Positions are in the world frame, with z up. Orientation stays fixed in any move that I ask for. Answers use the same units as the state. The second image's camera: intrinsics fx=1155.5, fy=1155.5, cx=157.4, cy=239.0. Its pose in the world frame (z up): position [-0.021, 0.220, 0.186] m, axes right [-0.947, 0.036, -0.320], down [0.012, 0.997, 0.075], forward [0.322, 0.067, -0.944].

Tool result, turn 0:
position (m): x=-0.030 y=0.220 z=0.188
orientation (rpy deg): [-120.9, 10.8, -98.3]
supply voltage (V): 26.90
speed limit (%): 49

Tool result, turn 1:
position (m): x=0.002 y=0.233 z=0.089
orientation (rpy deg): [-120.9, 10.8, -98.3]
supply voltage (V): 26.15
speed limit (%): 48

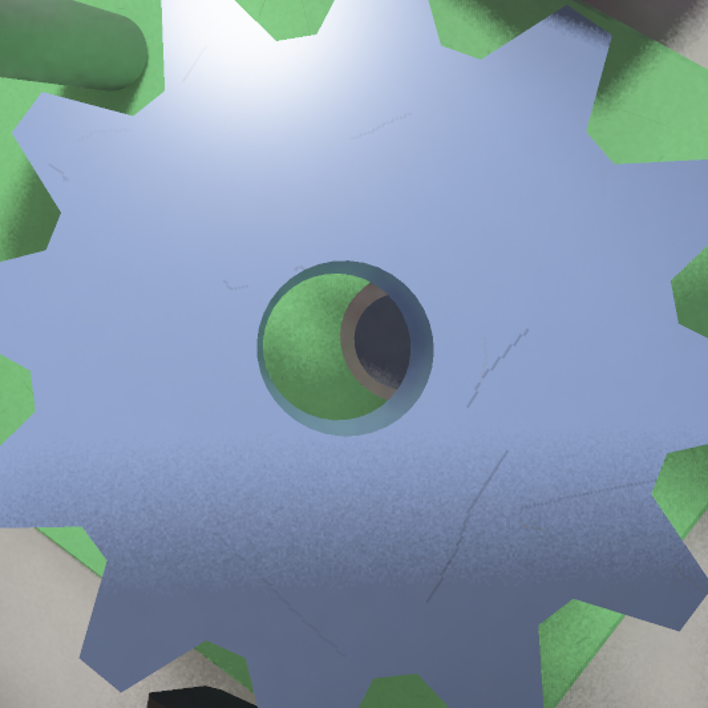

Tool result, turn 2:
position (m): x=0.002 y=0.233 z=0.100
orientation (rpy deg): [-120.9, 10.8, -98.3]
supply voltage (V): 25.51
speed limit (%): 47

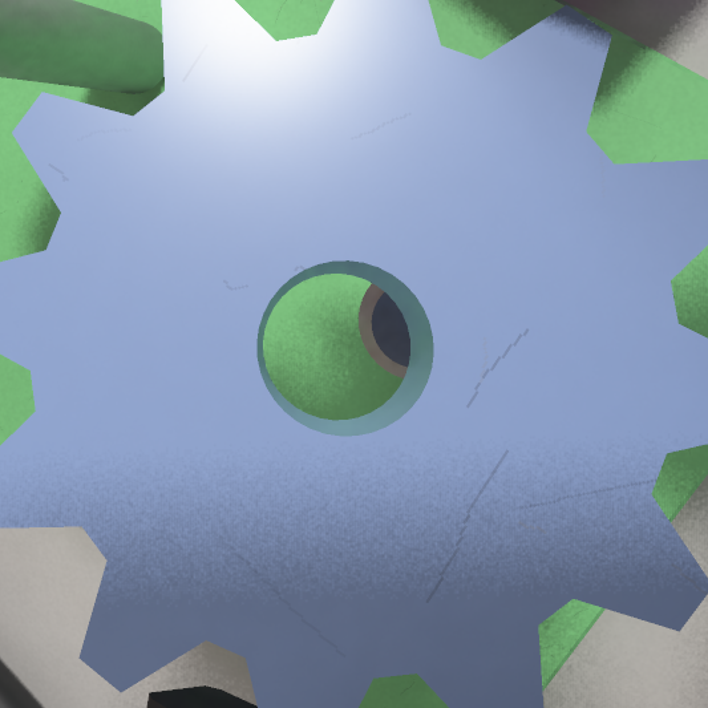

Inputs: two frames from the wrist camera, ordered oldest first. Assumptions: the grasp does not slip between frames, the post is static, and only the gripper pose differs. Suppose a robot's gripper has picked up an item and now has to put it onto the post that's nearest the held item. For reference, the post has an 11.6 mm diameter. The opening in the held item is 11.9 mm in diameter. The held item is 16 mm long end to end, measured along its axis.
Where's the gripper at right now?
x=0.002 y=0.233 z=0.100

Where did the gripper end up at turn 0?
x=-0.030 y=0.220 z=0.188

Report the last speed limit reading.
47%
